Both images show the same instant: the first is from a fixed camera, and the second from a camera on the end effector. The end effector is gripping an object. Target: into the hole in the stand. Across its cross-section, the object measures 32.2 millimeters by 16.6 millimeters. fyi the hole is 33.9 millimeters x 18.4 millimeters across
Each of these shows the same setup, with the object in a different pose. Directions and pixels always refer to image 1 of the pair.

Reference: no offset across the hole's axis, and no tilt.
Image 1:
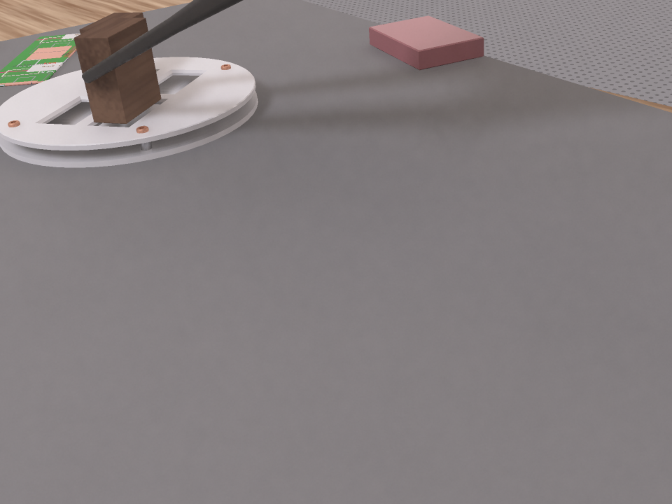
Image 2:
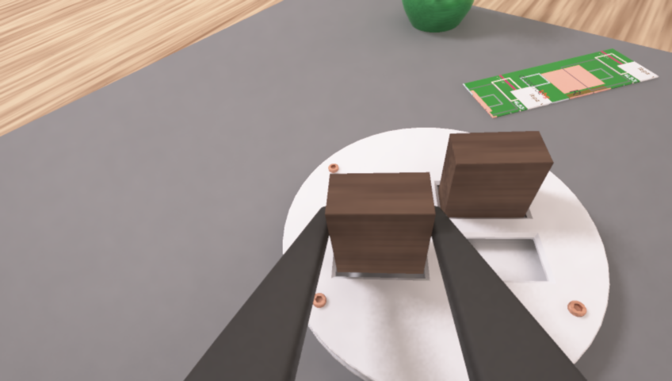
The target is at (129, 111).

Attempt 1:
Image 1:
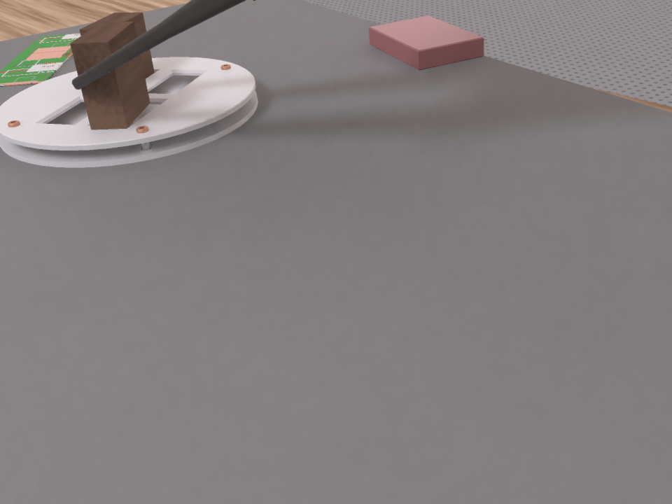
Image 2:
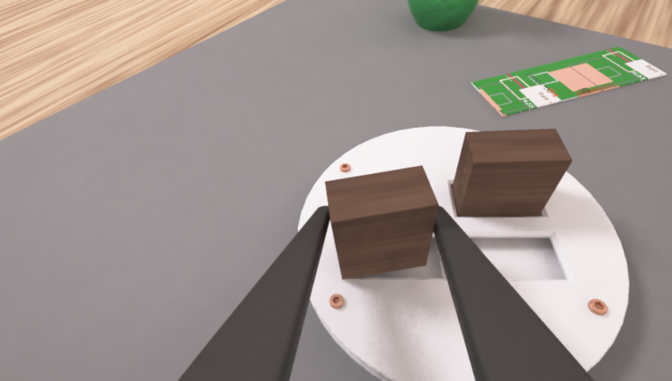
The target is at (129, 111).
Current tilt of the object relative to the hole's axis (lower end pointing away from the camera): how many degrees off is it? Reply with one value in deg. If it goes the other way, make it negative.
0.0
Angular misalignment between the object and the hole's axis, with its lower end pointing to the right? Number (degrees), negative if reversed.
0.0
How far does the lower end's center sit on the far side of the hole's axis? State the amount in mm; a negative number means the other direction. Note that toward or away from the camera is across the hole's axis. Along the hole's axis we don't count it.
-5
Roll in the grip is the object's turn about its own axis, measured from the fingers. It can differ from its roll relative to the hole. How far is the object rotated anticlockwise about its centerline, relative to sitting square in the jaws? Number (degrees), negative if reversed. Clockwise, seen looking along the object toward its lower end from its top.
11.7
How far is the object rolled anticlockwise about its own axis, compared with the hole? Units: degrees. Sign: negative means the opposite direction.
11.1

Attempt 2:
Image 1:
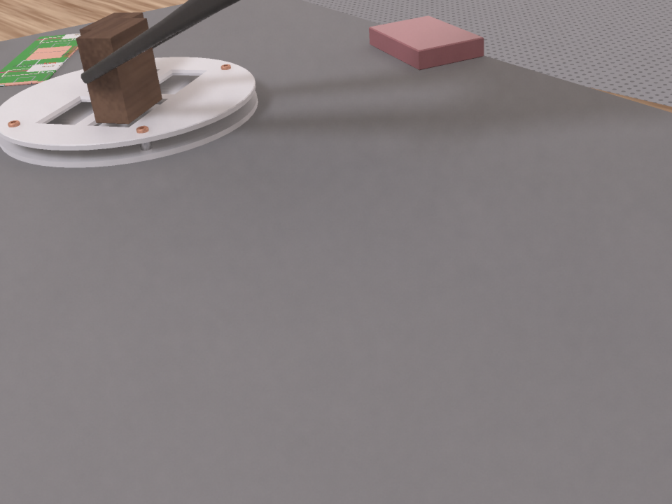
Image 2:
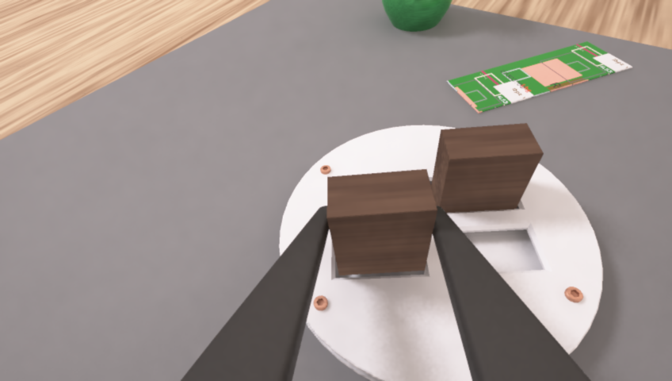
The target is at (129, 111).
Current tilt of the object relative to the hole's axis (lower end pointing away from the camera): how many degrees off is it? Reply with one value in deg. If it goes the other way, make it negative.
0.0
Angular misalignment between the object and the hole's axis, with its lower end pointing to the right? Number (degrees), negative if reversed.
0.0
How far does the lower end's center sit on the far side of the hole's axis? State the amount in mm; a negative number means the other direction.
0
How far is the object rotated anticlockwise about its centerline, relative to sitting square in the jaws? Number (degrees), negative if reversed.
5.1
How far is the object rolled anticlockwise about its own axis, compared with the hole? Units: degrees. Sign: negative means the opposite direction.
1.2

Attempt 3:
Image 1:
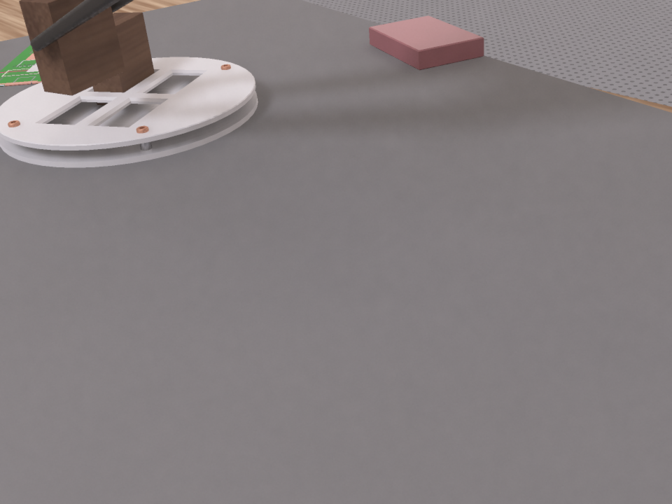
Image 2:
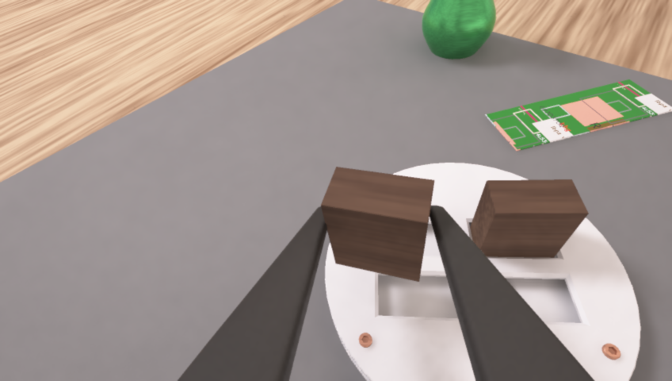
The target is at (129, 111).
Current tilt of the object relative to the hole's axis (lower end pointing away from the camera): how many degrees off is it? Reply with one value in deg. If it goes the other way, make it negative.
0.9
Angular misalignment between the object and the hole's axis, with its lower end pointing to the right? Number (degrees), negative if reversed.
0.6
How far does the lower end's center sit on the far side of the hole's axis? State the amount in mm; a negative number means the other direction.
-9
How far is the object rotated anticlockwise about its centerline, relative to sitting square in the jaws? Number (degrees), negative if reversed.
-12.7
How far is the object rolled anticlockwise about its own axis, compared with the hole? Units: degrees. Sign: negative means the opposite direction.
-12.7
